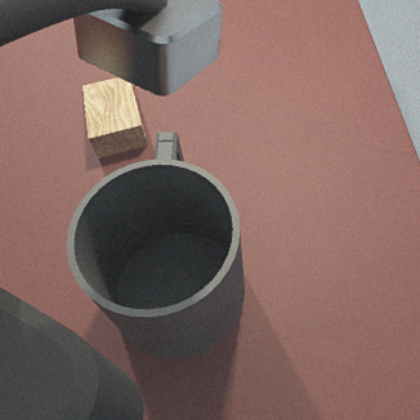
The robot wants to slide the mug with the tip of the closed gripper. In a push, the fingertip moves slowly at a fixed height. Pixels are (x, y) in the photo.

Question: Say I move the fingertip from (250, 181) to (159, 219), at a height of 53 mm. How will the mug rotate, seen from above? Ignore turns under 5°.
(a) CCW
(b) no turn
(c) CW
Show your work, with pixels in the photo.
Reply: In the photo, it goes mostly left.
The center of mass is at (170, 259). Projected to the push's height, it's at (167, 250).
The push's line passes above the center of mass.
Pushing left, above the center of mass, turns it counterclockwise.
Answer: a
